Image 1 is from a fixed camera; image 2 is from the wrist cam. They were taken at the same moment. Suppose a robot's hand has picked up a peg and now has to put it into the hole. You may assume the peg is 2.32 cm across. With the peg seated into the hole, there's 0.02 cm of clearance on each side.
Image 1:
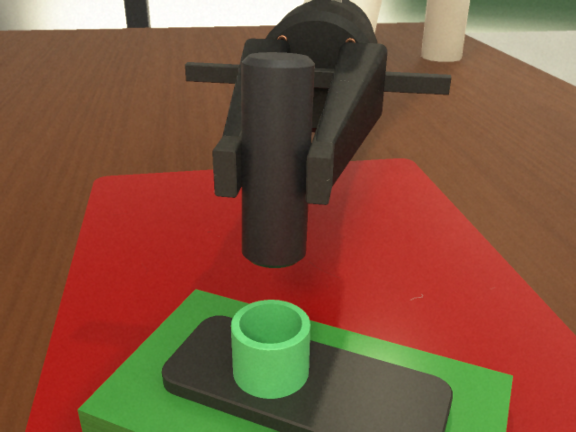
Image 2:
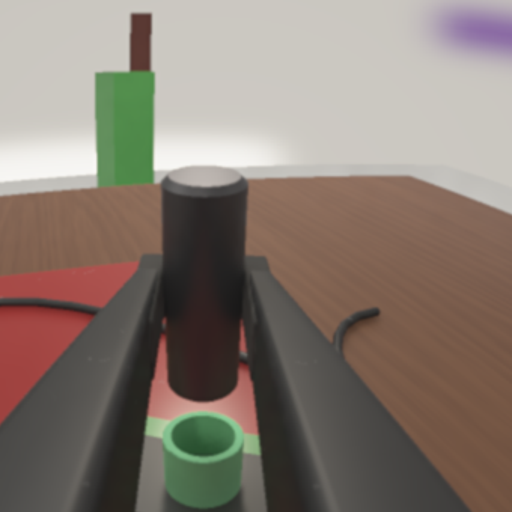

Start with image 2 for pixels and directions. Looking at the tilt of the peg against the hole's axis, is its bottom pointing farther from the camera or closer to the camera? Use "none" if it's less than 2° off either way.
Farther
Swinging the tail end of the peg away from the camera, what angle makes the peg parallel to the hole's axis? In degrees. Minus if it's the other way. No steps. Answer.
6
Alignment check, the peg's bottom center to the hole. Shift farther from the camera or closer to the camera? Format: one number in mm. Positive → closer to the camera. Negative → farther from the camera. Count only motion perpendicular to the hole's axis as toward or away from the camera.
-4.9
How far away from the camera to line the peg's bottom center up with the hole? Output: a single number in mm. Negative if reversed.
4.9
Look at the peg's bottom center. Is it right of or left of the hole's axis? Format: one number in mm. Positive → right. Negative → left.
-0.4
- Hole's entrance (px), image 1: x=270, y=322
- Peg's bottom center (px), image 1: x=273, y=256
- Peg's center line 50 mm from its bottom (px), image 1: x=277, y=119
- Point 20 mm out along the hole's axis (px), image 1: x=270, y=278
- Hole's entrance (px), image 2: x=203, y=435
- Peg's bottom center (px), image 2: x=202, y=383
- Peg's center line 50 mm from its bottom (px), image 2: x=203, y=244
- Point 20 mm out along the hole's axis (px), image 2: x=203, y=390
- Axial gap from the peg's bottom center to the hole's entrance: 26.5 mm
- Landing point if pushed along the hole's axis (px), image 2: x=202, y=443
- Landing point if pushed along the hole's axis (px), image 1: x=274, y=315
